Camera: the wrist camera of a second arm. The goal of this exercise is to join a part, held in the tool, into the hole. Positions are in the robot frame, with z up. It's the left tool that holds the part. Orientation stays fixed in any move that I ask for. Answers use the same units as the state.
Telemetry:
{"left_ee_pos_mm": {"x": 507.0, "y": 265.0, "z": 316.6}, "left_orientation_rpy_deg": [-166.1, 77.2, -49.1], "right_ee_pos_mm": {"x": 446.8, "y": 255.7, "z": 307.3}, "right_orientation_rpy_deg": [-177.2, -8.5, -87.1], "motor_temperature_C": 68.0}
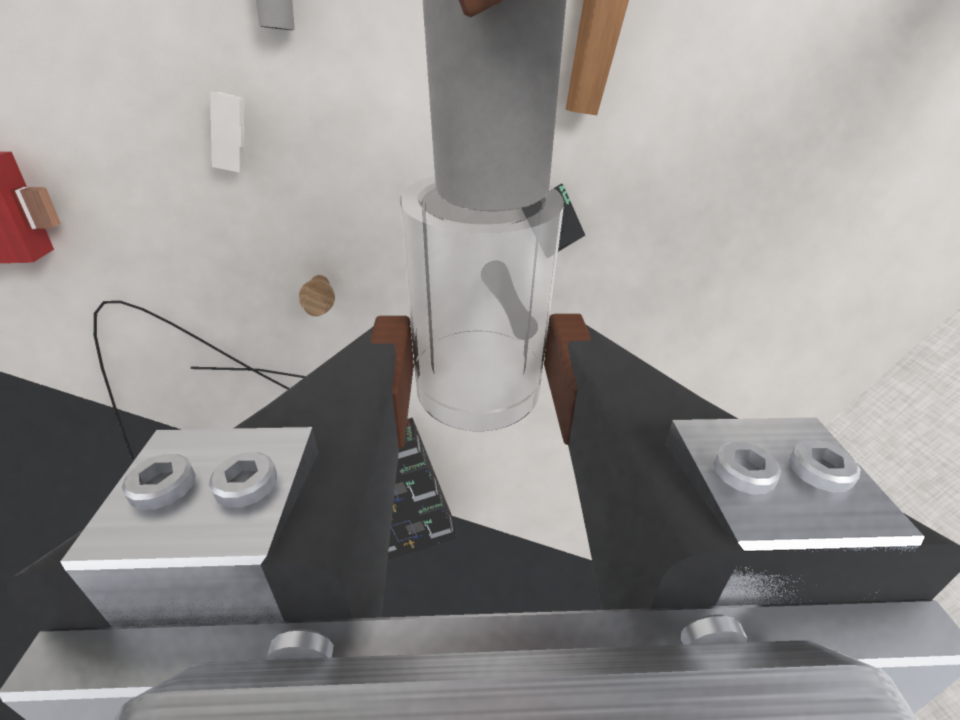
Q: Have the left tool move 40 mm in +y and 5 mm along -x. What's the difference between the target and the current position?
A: {"x": -5.0, "y": 40.0, "z": 0.0}
